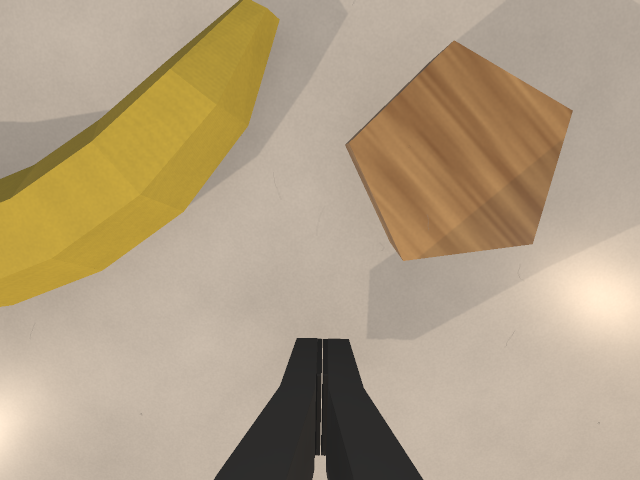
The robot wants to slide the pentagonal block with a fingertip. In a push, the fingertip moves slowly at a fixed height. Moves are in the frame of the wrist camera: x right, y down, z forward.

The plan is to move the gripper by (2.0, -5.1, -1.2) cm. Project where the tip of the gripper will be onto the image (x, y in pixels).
(402, 184)

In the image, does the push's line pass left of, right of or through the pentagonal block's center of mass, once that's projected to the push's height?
Left of it

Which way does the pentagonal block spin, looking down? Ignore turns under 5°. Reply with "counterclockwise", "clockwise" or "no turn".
clockwise
